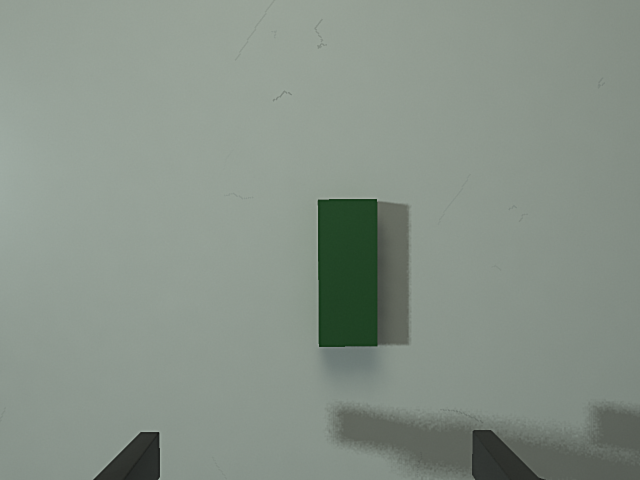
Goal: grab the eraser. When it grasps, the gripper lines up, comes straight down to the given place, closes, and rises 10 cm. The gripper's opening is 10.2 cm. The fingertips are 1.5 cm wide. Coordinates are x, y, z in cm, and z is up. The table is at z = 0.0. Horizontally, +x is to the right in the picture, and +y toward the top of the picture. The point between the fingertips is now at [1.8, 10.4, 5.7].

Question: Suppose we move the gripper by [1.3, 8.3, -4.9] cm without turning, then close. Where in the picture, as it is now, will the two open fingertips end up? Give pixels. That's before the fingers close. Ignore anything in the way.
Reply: [225, 204] and [469, 203]

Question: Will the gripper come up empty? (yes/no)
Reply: no
